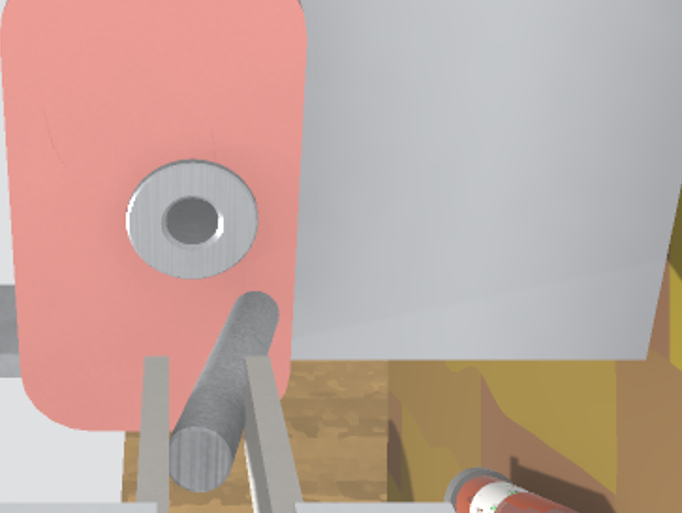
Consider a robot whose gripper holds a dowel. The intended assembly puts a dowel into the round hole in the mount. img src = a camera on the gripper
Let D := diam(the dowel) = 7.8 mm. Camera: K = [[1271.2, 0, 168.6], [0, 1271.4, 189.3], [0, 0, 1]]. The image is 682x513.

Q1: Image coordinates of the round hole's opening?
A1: (192, 223)
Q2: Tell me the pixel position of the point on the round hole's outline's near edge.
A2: (190, 199)
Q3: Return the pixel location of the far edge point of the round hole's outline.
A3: (194, 246)
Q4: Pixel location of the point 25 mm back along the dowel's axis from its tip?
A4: (239, 355)
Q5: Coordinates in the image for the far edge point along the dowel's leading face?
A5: (256, 336)
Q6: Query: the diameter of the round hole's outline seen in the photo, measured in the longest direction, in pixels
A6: 53
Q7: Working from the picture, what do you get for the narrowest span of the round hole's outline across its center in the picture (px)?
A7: 47
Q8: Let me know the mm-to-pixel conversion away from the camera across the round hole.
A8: 5.4
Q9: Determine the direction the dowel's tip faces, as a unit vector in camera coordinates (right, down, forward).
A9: [0.16, -0.15, 0.97]
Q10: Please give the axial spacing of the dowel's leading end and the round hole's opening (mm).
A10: 5.3
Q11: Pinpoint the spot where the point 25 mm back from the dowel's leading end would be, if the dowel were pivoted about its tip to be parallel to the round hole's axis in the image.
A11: (266, 404)
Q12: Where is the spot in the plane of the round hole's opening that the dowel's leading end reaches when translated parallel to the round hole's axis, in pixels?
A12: (254, 296)
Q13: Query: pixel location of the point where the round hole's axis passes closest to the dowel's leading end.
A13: (193, 239)
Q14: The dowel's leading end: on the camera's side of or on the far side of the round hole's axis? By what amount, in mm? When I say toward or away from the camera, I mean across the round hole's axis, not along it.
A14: 14.9 mm to the far side
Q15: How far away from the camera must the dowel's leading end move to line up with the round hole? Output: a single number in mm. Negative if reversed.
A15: -14.9
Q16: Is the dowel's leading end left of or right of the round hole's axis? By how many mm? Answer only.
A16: 9.3 mm right
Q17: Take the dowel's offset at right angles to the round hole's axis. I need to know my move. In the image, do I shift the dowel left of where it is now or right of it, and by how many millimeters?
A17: Left of it, 9.3 mm
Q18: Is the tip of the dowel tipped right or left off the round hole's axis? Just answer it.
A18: Right
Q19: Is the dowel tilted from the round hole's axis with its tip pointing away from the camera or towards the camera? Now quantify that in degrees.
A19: 18.6° away
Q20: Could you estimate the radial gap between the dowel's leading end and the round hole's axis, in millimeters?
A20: 17.5
